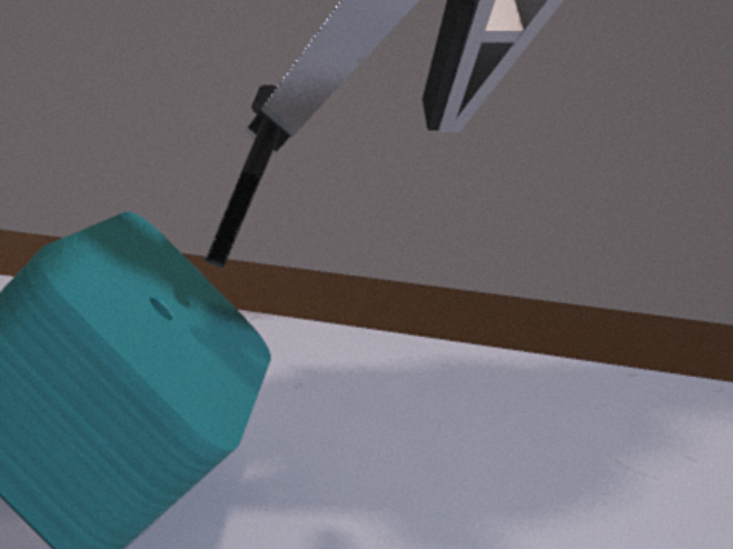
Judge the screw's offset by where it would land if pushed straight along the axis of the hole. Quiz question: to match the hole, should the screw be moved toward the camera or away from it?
Toward it
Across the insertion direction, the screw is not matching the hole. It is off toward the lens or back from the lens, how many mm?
Back from the lens, 3.3 mm.
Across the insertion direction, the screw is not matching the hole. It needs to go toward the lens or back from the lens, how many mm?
Toward the lens, 3.3 mm.
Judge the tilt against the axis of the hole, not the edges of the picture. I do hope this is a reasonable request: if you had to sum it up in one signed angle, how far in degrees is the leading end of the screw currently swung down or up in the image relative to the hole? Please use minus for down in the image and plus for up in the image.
-23°
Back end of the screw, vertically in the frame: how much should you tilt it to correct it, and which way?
23°, down
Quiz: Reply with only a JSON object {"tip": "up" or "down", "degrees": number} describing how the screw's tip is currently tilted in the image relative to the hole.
{"tip": "down", "degrees": 23}
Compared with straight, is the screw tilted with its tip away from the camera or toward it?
It's tilted with its tip toward the camera.
